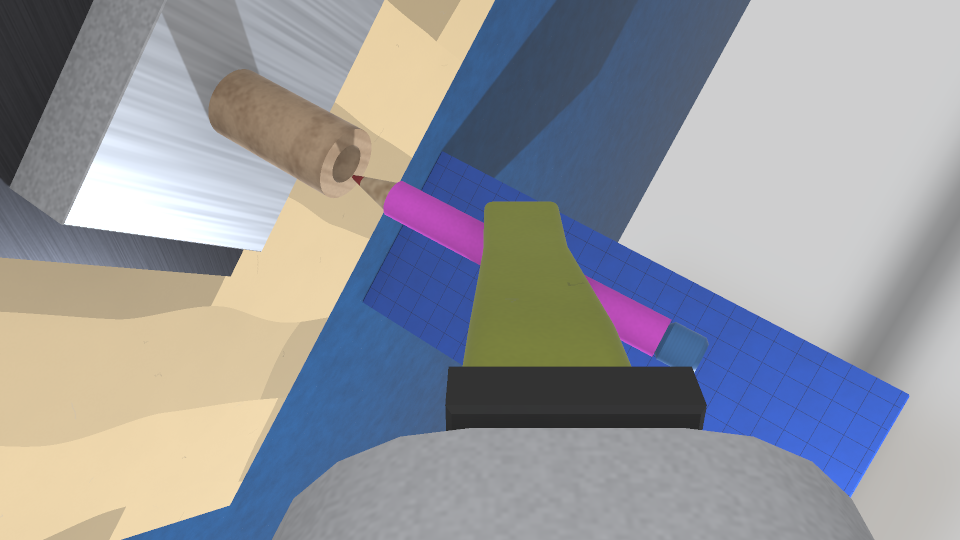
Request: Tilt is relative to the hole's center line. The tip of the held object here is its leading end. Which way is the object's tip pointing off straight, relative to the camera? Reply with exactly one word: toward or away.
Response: toward
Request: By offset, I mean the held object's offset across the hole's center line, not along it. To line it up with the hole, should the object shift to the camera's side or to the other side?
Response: the camera's side
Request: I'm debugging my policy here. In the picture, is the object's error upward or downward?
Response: Downward
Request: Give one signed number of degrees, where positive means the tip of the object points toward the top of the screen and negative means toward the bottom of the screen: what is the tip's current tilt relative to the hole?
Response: -2
